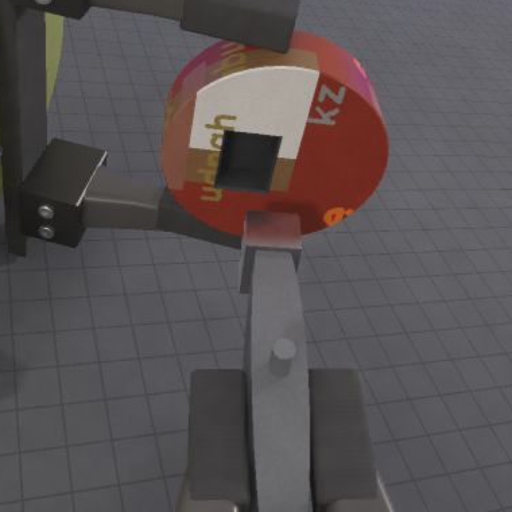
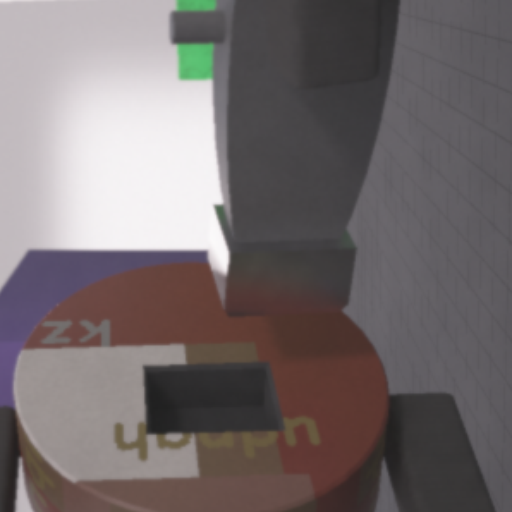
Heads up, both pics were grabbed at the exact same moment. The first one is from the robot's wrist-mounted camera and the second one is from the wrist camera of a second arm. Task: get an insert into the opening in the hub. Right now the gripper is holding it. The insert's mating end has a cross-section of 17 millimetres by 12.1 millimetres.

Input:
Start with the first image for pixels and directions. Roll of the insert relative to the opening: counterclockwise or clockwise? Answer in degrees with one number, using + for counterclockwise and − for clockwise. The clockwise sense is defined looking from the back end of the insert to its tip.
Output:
4
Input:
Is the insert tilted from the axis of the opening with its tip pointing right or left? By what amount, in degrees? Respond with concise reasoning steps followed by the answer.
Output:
Tip at (268, 234)
50 mm back along its center line: (275, 448)
If it were straight, that would be at (282, 443)
The difference has a component of 7.8 px left
At about 5.63 px/mm, that's 7.8 / 5.63 = 1.4 mm
Its back end leans asin(1.4 / 50) = 2° that way, so its tip points right
=> 2° right
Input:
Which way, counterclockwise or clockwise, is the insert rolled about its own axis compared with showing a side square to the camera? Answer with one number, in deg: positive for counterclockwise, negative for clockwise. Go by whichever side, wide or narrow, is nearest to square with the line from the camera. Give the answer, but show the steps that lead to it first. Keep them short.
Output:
Across its tip, its midline runs from (245, 232) to (291, 235)
Square to the camera, that would run from (245, 234) to (291, 233)
So it's rolled about 8° clockwise
=> -8
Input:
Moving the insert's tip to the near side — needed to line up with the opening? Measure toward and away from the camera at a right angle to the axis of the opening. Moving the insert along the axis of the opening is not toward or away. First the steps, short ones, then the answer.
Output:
The first image: tip at (268, 234), opening at (246, 163)
The second image: tip at (274, 290), opening at (210, 396)
Let g be the gap along the axis, d the offset away from the first image's camera, and s the offset to the right in the first image
s ≈ 4.1 mm
In the first image it looks 16.7 mm out along the axis: 0.66 g + 0.75 d - 0.01 s = 16.7
In the second image it looks 8.8 mm across the axis (right is positive): 0.95 d - 0.31 s = 8.8
Solving: g = 13.3 mm, d = 10.6 mm
=> Yes
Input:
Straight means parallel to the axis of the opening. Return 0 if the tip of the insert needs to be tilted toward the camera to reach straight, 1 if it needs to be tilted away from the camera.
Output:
1
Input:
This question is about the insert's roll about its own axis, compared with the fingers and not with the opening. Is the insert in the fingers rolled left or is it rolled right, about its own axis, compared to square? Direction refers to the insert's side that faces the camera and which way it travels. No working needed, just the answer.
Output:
Right
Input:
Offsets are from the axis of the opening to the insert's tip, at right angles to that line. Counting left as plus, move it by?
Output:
4.1 mm
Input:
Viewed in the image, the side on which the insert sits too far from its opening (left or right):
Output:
Right
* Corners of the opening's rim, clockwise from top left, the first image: (226, 132), (279, 138), (266, 192), (216, 186)
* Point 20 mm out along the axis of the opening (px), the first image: (249, 224)
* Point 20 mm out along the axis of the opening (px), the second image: (211, 278)
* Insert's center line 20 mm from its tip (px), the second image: (287, 166)
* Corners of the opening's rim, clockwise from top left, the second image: (147, 368), (265, 364), (280, 427), (150, 431)
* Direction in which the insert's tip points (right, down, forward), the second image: [0.00, 0.90, 0.43]
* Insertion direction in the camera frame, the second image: [0.04, 0.91, 0.42]
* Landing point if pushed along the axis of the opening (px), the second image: (271, 364)
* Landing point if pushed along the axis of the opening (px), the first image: (265, 194)
